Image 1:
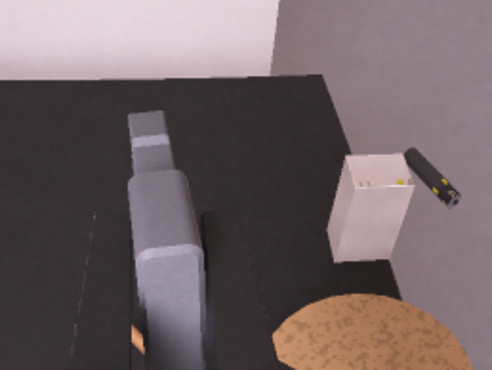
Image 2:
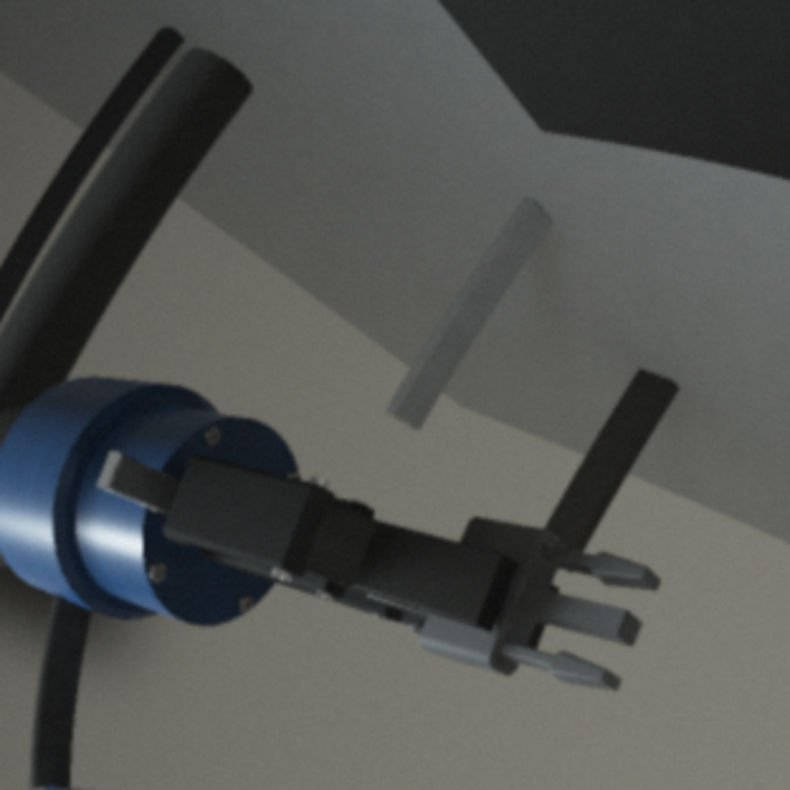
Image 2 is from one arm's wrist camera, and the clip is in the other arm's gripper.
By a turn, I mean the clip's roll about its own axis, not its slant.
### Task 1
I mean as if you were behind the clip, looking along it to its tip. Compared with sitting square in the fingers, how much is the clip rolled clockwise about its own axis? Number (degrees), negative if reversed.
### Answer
-4.5
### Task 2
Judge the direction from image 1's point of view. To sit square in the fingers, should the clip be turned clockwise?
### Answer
yes
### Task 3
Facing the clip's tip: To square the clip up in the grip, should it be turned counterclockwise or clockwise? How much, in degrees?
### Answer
counterclockwise, 4.5°
